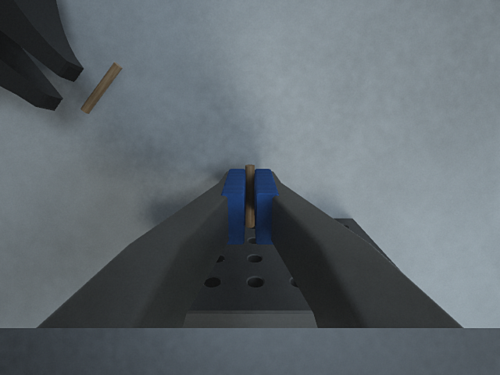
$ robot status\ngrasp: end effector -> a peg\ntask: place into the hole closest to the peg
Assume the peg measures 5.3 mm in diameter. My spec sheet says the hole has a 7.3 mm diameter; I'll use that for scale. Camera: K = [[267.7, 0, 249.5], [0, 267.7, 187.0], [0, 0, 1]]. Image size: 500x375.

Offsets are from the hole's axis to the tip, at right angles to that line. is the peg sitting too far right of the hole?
no
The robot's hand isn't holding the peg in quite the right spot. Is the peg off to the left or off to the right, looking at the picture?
It's off to the left.
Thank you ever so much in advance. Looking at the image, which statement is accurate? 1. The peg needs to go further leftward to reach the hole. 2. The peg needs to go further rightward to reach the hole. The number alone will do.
2
